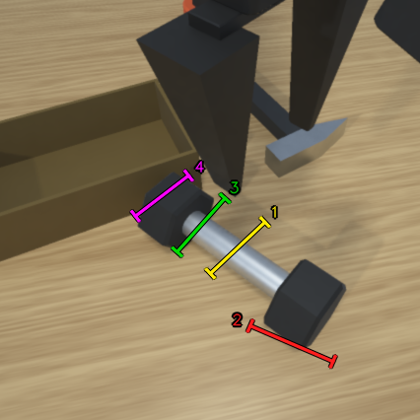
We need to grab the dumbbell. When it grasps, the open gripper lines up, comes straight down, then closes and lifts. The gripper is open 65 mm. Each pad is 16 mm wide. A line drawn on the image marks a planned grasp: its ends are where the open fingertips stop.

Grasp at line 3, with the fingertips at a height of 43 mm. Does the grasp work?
No
